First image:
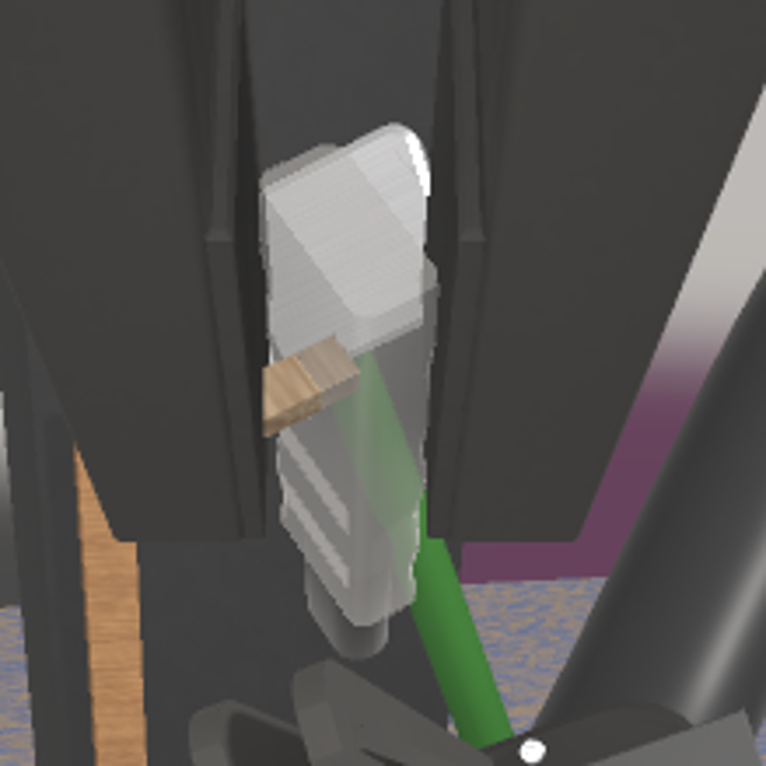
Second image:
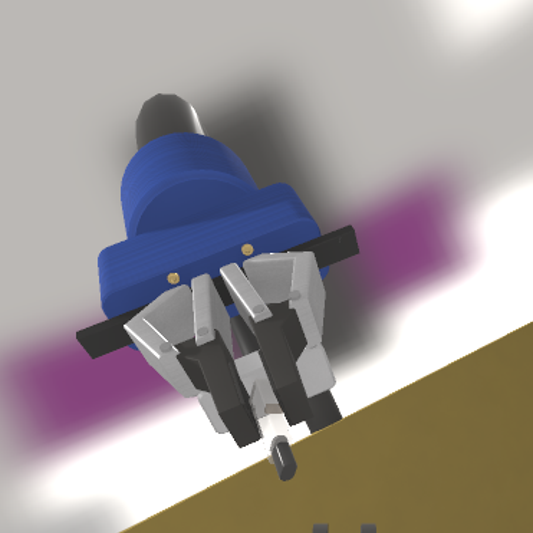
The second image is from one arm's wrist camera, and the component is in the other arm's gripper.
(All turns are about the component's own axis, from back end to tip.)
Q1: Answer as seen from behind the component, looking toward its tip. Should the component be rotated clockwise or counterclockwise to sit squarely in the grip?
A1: clockwise
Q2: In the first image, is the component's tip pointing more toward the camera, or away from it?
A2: away
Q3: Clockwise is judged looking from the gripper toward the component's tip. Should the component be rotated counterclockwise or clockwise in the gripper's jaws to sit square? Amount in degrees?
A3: 31° clockwise
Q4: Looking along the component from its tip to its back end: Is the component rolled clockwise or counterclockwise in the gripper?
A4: clockwise
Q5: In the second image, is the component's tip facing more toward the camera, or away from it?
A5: toward
